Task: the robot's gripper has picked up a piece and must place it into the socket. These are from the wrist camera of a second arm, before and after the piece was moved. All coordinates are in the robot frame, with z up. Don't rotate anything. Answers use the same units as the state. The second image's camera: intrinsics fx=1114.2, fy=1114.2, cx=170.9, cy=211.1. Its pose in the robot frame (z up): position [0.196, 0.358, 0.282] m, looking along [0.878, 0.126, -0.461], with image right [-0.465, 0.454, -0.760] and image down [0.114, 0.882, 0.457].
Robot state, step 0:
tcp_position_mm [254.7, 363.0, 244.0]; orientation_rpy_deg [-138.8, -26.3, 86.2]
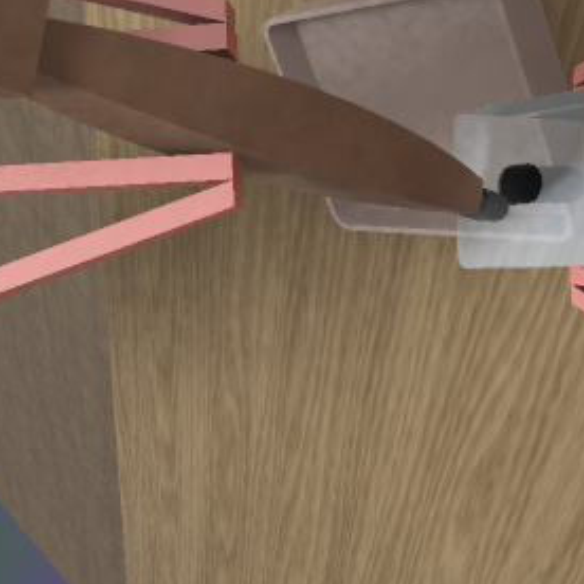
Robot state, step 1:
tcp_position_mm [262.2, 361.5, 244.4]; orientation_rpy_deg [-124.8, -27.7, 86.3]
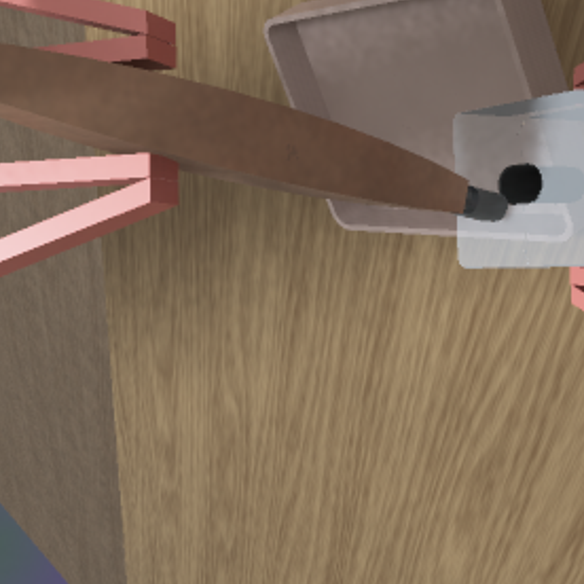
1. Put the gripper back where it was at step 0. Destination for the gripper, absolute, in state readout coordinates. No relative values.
[254.7, 363.0, 244.0]
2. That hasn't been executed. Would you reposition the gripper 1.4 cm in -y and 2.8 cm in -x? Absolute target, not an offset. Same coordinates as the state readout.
[234.2, 347.5, 244.4]
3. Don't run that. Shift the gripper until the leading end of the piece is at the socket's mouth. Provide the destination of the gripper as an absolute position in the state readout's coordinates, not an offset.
[259.2, 360.3, 243.4]
